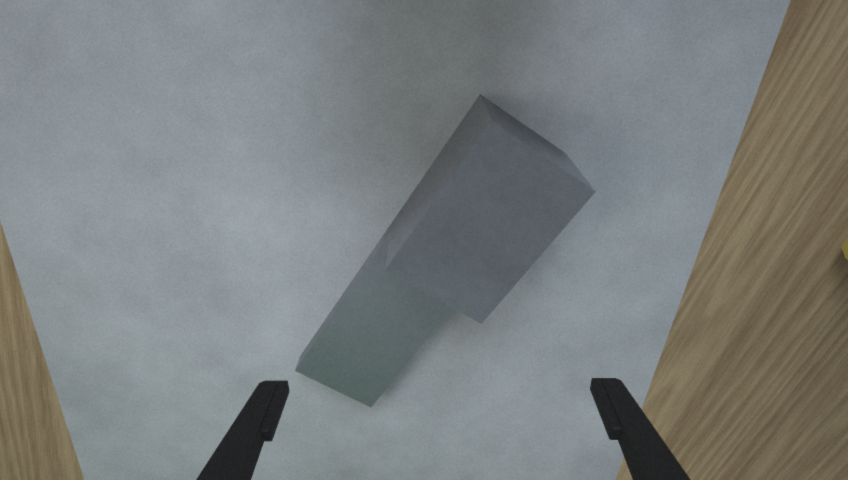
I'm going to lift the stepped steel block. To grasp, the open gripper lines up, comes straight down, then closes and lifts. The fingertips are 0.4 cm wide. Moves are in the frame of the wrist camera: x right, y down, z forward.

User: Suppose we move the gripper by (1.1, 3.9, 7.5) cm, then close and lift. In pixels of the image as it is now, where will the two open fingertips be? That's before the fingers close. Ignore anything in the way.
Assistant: (361, 426) and (559, 425)

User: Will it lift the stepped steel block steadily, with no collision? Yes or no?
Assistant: No

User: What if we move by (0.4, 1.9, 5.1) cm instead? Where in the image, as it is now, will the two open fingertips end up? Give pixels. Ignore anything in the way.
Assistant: (334, 395) and (556, 394)

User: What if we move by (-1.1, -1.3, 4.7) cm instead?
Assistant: (293, 314) and (520, 311)

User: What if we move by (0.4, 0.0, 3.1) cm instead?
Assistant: (325, 359) and (573, 357)

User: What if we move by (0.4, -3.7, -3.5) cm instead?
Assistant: (265, 260) and (664, 254)
